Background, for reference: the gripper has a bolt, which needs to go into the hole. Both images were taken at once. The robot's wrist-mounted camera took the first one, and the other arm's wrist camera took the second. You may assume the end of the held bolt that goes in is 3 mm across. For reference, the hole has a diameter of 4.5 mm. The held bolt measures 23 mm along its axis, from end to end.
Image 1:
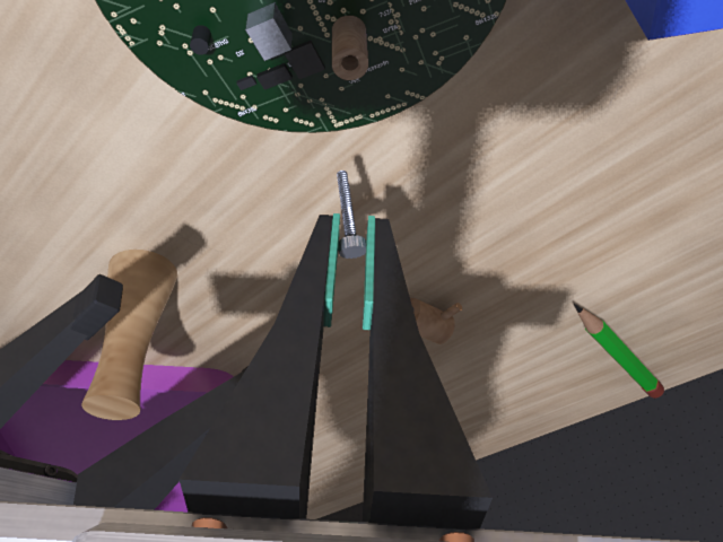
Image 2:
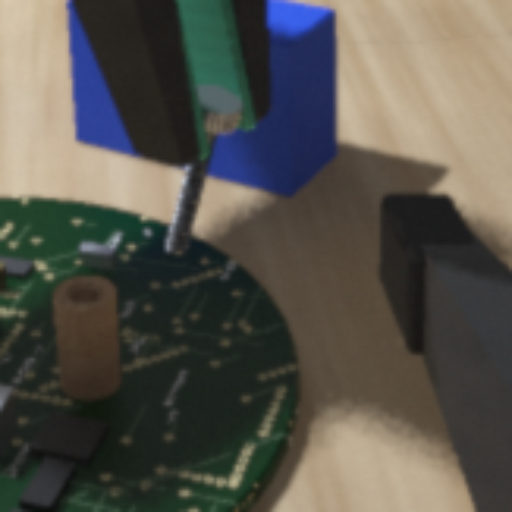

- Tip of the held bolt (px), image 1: (341, 173)
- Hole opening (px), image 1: (350, 64)
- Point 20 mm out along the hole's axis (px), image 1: (352, 113)
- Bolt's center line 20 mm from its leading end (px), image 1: (351, 240)
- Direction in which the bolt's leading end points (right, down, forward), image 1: [-0.13, -0.91, 0.40]
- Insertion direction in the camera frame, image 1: [-0.03, -0.78, 0.62]
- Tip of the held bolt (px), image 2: (176, 247)
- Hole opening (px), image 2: (84, 292)
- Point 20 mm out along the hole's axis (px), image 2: (76, 172)
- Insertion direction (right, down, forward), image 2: [0.04, 0.95, 0.32]
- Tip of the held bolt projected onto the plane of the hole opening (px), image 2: (181, 355)
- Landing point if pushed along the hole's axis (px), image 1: (341, 132)
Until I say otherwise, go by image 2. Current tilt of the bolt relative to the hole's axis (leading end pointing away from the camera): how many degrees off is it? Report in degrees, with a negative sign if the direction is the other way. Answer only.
6
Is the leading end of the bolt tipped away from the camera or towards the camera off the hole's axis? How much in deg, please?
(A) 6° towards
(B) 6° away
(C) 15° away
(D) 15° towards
B
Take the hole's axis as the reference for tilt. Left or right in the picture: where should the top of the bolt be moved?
Left
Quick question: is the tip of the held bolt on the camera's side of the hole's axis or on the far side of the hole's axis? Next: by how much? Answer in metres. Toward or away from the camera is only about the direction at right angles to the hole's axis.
Camera's side, 0.0171 m
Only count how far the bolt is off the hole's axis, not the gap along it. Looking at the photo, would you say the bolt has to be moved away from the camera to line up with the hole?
Yes
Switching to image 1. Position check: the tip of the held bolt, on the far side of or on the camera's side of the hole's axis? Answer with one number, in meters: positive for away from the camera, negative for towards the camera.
0.0215
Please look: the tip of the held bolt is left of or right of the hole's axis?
Left
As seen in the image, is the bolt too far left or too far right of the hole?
Too far left
